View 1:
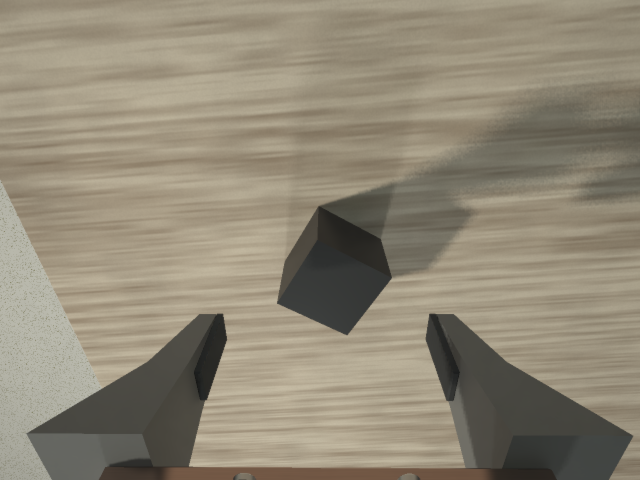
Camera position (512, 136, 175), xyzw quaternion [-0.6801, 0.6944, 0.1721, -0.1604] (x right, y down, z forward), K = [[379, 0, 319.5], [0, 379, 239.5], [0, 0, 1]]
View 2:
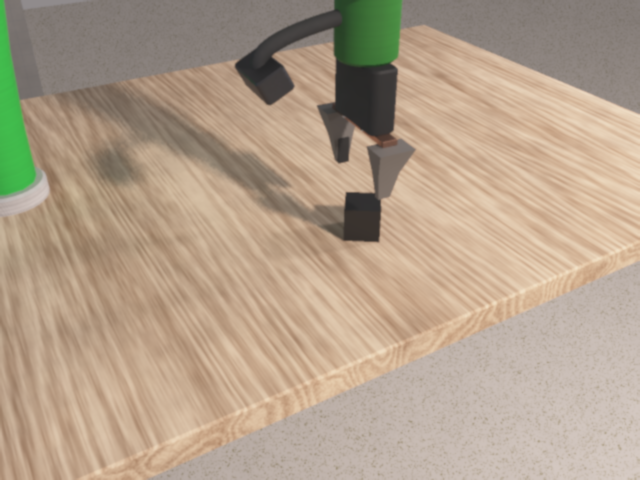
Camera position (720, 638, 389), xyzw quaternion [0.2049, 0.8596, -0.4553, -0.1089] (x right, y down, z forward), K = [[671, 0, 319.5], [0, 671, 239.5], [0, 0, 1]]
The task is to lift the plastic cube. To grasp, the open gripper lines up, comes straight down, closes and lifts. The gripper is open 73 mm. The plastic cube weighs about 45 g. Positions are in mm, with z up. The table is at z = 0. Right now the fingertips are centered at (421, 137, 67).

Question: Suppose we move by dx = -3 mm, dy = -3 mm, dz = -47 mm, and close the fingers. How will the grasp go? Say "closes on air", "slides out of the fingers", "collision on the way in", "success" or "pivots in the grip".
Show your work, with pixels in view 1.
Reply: Open fingertips: (256, 266) and (409, 265)
Their height above the table: 19 mm
Way in: clear.
The fingers overlap it by 18 mm from their tips.
Width at the pads: 48 mm
Once gripped, the pads press on it about 10° from head-on.
Weight: about 45 g
Center of mass: (332, 268), 4 mm horizontally from the middle of where it's gripped
The pads can hold that.
Answer: success

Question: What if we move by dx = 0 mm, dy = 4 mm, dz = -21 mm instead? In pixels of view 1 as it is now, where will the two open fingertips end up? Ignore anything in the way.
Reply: (228, 292) and (405, 292)
